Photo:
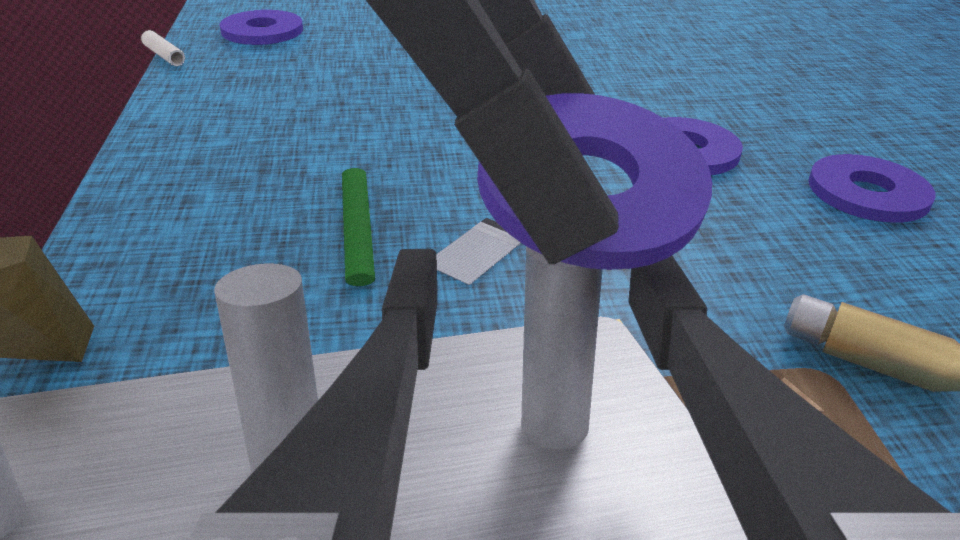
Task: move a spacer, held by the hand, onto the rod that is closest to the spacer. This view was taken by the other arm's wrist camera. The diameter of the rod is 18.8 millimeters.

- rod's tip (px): (565, 248)
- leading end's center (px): (590, 183)
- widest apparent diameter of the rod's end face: 78 px
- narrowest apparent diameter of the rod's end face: 35 px
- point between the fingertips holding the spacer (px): (586, 186)
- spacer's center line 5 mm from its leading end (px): (595, 167)
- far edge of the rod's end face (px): (566, 231)
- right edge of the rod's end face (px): (604, 250)
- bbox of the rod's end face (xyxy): [526, 231, 604, 266]
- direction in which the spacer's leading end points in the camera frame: [-0.08, 0.65, 0.76]
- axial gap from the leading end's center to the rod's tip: 17.9 mm
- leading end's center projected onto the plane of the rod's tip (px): (585, 253)
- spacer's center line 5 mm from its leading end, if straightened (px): (592, 163)

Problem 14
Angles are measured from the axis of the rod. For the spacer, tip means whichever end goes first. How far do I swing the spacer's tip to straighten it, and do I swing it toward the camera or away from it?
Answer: 20°, toward the camera

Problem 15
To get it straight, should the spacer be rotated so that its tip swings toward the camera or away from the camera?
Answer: Toward the camera

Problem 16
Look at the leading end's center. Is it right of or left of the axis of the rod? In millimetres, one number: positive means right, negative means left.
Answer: 5.0

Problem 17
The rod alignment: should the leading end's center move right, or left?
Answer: left

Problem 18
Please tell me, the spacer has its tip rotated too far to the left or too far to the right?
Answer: Too far to the left.

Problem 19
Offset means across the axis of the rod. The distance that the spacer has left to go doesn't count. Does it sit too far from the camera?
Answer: No.

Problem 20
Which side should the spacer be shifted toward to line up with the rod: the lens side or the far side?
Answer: the far side
